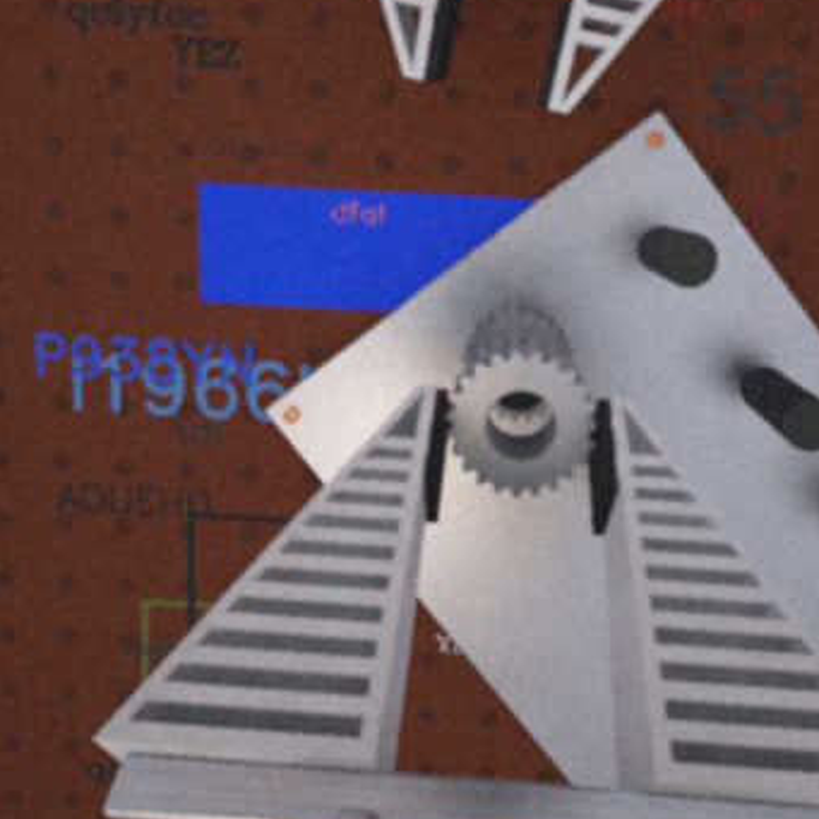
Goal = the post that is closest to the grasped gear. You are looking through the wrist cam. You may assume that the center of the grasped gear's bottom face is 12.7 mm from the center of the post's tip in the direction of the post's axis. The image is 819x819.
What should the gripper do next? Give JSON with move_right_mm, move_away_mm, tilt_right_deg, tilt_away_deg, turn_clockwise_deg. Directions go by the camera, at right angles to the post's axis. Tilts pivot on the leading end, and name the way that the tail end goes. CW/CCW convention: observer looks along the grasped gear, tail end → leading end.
{"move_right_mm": 0.0, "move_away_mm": 0.0, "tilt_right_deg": 0, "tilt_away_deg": 0, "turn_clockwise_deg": 0}

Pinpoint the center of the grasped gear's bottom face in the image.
(520, 403)

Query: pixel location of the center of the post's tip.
(519, 385)

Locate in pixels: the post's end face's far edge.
(520, 412)

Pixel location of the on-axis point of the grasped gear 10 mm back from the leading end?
(520, 420)

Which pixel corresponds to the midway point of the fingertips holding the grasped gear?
(520, 417)

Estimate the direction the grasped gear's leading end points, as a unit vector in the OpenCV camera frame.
[0.02, -0.12, 0.99]

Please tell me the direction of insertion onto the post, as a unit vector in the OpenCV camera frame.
[0.02, -0.12, 0.99]

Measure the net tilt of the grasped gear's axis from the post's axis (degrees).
0.0 deg
